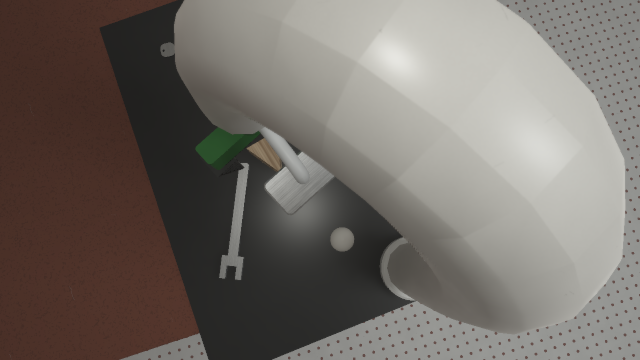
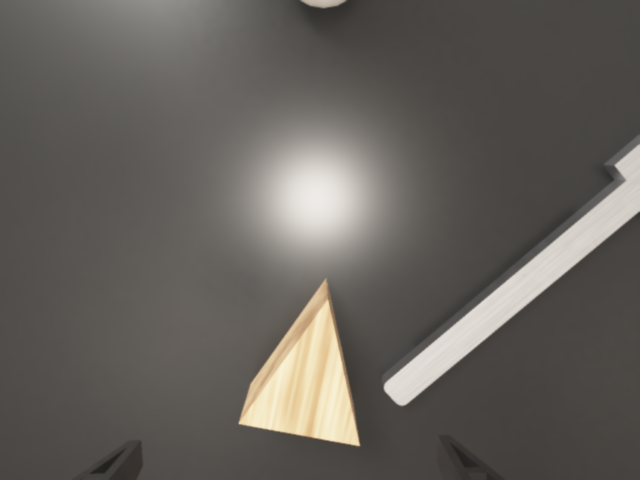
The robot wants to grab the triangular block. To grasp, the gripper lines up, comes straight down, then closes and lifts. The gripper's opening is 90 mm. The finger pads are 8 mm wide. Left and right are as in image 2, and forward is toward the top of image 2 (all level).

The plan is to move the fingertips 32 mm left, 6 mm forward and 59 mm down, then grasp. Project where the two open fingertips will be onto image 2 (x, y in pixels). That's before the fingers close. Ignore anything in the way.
(115, 356) and (327, 353)

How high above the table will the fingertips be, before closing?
19 mm

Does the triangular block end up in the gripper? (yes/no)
no
